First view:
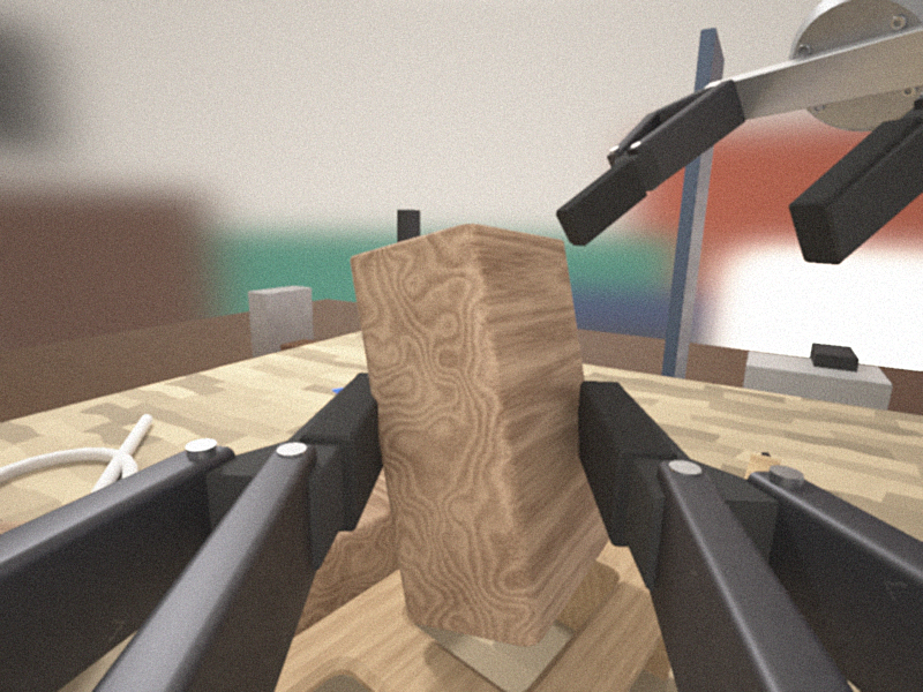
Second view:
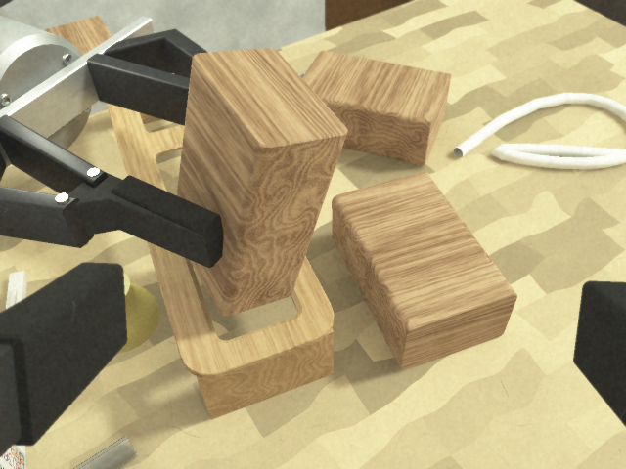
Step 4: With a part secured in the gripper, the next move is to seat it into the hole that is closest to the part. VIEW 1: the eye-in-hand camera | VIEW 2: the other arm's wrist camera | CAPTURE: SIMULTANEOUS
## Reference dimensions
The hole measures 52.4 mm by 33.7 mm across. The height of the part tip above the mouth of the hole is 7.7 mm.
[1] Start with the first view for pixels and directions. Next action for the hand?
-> Tilt the part's upper end 12° right and 10° to the near side, pivoting on its bottom. Twist it 9° clockwise, as seen from its upper end. Shift the part 0.1 cm right and 0.5 cm to the far side. Then guide it straight in.
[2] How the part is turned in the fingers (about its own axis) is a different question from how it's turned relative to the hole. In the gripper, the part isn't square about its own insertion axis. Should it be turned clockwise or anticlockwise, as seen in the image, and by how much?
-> anticlockwise, 29°
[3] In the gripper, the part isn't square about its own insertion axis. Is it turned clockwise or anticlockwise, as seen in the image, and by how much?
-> clockwise, 29°
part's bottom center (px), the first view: (517, 575)
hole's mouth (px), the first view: (521, 589)
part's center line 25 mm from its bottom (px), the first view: (502, 476)
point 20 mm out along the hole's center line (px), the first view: (525, 521)
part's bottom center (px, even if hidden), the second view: (231, 260)
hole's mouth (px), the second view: (240, 278)
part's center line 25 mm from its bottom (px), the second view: (241, 217)
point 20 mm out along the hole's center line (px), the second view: (234, 247)
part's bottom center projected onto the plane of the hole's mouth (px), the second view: (233, 271)
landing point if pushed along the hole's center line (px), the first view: (515, 601)
